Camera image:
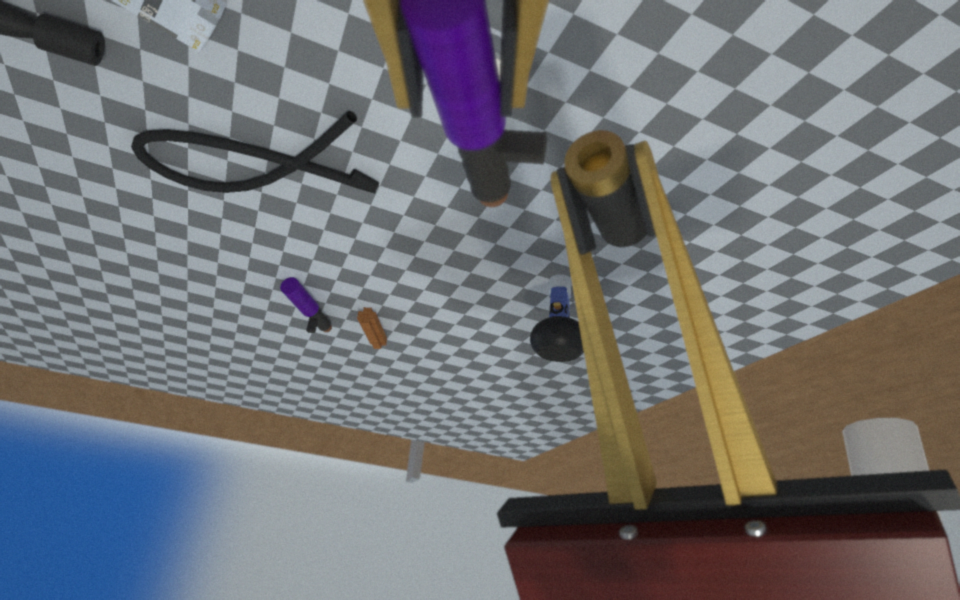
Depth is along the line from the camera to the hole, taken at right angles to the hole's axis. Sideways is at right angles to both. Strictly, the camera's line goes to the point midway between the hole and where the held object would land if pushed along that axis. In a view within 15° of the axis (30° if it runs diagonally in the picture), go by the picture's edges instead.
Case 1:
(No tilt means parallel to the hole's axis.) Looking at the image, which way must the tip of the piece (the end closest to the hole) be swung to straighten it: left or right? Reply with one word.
right
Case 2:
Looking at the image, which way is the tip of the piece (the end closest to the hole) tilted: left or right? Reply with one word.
left
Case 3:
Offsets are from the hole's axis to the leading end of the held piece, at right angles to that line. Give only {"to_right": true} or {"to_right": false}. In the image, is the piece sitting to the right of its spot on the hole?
{"to_right": false}
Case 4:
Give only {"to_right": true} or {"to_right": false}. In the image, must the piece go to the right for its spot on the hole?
{"to_right": true}
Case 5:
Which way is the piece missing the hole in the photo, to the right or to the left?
It's missing it to the left.
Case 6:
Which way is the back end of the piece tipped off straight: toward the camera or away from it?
The back end is tipped toward the camera.
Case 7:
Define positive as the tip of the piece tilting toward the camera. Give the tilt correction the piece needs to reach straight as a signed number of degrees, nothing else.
11
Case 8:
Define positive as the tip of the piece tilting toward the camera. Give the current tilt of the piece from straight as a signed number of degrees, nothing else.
-11
